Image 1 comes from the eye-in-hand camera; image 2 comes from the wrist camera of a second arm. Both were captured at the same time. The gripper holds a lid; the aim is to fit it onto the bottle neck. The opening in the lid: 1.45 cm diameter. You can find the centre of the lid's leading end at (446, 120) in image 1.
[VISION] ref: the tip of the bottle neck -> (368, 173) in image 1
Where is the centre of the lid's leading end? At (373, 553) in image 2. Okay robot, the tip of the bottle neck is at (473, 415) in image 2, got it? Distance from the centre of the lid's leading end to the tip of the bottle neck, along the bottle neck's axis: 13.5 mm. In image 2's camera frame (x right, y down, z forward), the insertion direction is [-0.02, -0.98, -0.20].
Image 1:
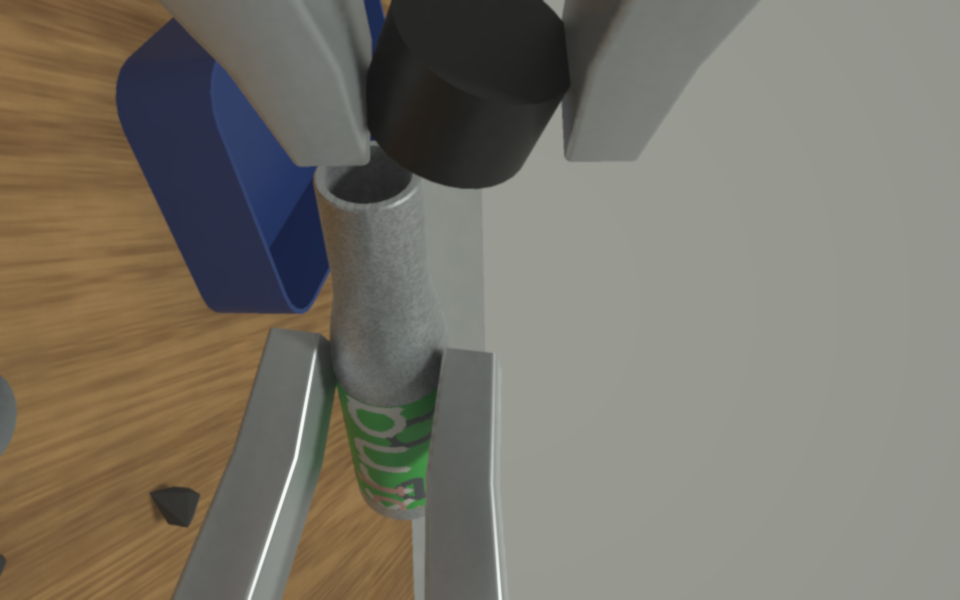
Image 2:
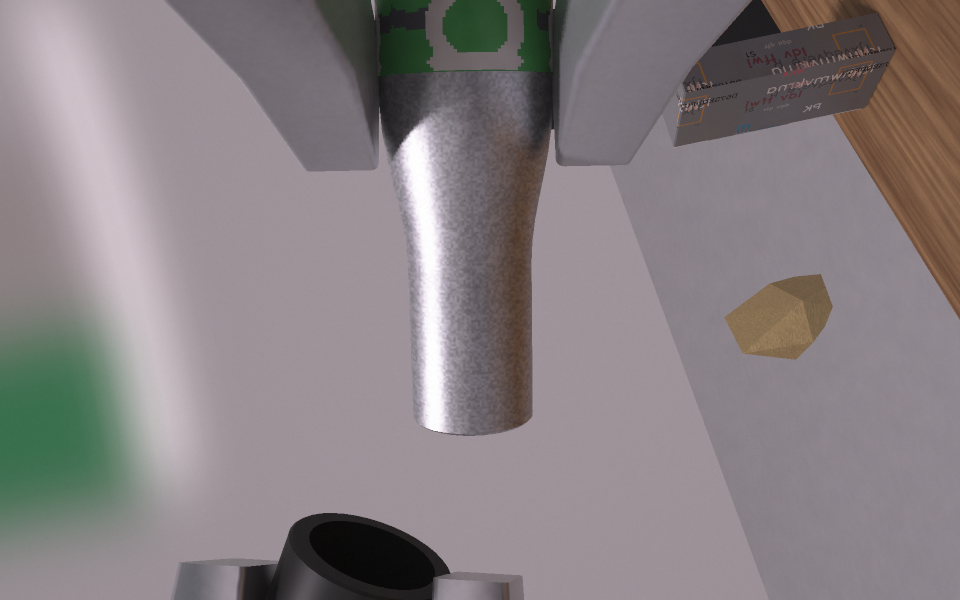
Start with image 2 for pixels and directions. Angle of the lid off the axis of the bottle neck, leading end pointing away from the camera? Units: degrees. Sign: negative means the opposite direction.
3

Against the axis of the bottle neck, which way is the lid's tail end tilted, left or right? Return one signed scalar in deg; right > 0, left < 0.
-21

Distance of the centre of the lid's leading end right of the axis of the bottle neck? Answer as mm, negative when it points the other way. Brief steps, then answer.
Leading end at (373, 553), bottle neck at (473, 415)
Gap along the axis ≈ 13.5 mm
Pushed straight on, it lands at (367, 436)
Its miss has a component of 106.4 px left
Scale that way ≈ 9.13 px/mm
Offset = 106.4 / 9.13 = 11.7 mm
So: -11.7

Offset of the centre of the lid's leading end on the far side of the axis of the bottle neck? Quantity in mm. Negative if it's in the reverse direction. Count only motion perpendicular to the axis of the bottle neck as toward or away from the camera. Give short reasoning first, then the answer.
Image 2: leading end at (373, 553), bottle neck at (473, 415)
Image 1: leading end at (446, 120), bottle neck at (368, 173)
Let g be the gap along the axis, d the offset away from image 2's camera, and s the offset to the right in image 2
s ≈ -11.6 mm
In image 2 it looks 14.7 mm out along the axis: 0.95 g - 0.33 d - 0.02 s = 14.7
In image 1 it looks 4.6 mm out along the axis: 0.77 g + 0.59 d + 0.23 s = 4.6
Solving: g = 13.4 mm, d = -5.2 mm
So: -5.2

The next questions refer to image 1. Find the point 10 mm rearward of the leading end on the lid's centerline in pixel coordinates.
(479, 50)

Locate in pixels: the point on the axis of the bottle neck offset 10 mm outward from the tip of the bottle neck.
(359, 106)

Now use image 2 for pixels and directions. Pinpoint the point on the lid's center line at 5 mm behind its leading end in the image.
(358, 594)

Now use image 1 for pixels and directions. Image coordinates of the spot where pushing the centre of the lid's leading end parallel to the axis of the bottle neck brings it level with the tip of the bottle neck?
(450, 214)

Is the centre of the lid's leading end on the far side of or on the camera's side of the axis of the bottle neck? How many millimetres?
Camera's side, 8.6 mm
